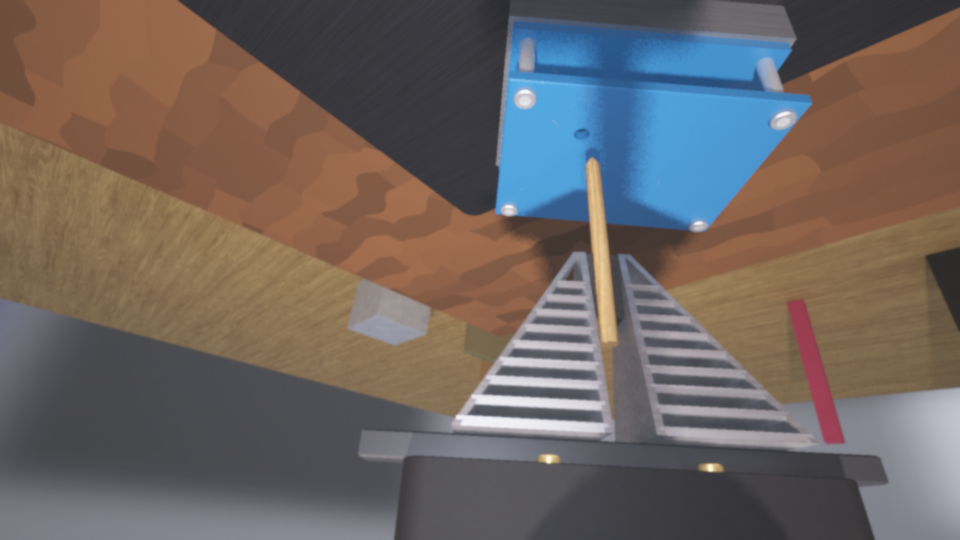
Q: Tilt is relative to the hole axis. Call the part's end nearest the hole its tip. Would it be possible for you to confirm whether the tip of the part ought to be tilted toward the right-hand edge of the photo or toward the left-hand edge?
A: It ought to be tilted toward the right-hand edge.
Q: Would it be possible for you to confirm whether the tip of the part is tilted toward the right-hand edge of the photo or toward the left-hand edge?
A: It is tilted toward the left-hand edge.
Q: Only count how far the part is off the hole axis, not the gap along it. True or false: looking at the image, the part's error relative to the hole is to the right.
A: True
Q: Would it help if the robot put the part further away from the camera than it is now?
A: No
